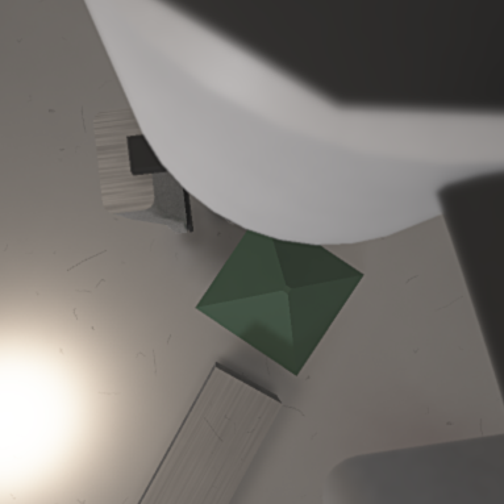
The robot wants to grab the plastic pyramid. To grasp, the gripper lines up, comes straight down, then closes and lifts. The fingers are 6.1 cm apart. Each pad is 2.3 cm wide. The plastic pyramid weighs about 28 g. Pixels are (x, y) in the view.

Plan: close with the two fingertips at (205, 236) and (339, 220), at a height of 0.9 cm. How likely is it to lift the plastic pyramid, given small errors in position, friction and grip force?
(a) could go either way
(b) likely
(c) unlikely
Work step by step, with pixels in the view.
Way in: clear.
The fingers overlap it by 0.7 cm from their tips.
They meet a corner or a slope.
That's too steep for friction to hold.
Answer: c
